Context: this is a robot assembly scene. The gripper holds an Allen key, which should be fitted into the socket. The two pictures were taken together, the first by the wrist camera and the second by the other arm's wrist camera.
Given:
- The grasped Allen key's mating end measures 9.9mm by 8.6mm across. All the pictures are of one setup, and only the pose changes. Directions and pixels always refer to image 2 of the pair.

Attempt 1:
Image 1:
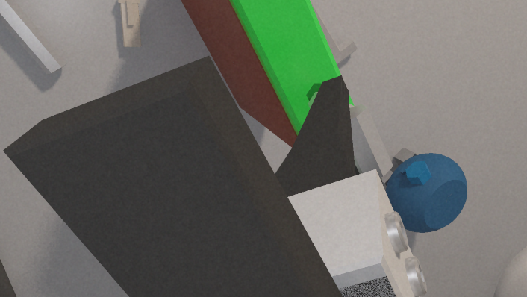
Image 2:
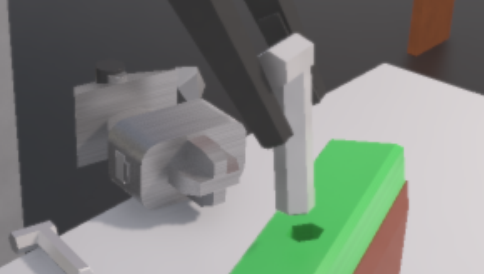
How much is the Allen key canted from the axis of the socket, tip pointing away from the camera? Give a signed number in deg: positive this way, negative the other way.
-6

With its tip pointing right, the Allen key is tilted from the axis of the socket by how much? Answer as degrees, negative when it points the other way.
-3

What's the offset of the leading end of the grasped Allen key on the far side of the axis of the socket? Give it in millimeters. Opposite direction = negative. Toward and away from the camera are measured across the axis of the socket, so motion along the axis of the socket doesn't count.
0.2

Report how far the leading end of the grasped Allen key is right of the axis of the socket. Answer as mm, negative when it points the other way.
-1.9

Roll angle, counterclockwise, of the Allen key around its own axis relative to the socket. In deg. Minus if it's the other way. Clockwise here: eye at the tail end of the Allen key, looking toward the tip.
0

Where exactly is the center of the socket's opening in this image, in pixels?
(305, 232)

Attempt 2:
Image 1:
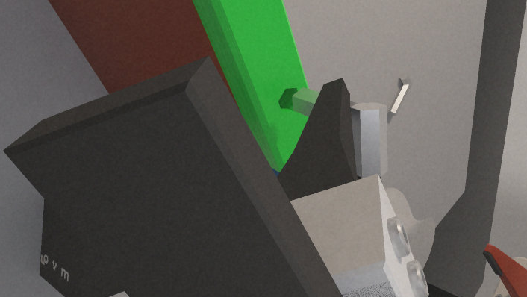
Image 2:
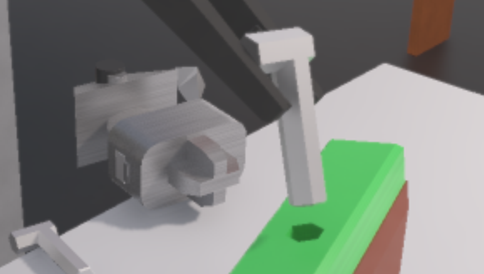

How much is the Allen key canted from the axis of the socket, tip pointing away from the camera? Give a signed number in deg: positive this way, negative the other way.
-18

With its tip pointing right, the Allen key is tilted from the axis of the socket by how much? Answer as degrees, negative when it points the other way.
3

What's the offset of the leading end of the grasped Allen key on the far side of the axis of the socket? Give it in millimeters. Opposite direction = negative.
1.5

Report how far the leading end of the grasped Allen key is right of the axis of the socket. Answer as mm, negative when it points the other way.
1.3

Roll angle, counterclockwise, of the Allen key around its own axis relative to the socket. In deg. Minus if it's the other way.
-23

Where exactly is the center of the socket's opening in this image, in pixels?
(305, 232)

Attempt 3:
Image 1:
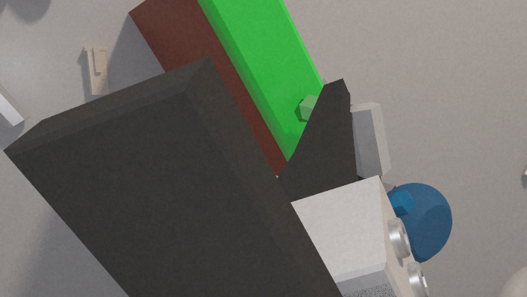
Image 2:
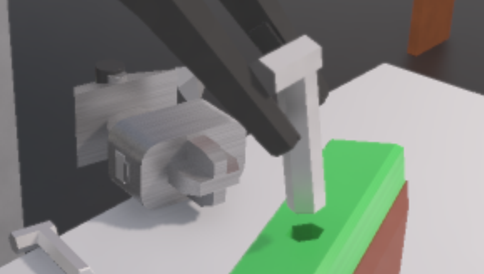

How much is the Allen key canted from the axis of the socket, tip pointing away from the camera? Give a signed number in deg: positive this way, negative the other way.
-1

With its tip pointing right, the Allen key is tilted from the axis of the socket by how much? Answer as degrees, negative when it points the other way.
0

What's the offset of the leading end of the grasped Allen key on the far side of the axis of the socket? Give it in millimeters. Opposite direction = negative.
2.0

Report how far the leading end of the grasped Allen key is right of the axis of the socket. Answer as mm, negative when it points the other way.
0.9

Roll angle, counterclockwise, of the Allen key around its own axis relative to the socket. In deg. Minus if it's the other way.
-15

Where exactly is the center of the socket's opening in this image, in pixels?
(305, 232)
